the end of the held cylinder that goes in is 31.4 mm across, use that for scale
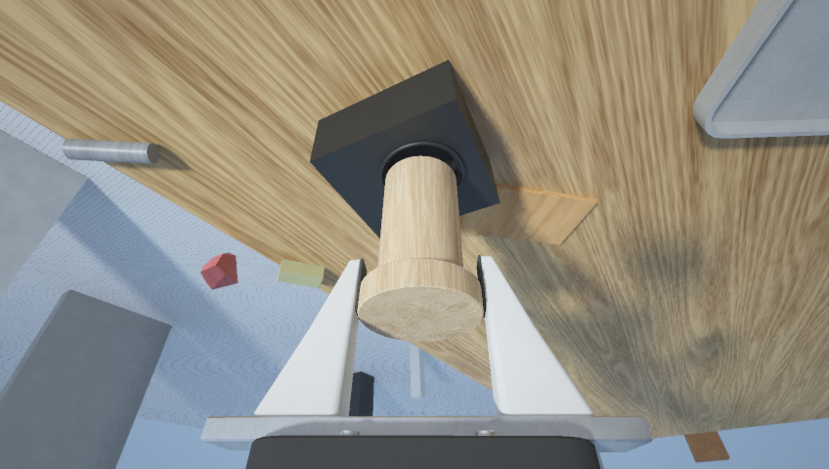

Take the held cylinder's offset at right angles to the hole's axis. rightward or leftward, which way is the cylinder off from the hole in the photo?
leftward

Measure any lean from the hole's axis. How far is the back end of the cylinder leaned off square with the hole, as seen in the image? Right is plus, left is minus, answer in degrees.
-2.6°

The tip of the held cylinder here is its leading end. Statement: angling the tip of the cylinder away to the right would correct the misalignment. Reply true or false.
false

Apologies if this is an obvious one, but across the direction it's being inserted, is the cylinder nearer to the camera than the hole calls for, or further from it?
nearer

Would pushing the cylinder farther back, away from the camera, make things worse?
No

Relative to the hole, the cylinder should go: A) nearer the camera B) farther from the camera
B
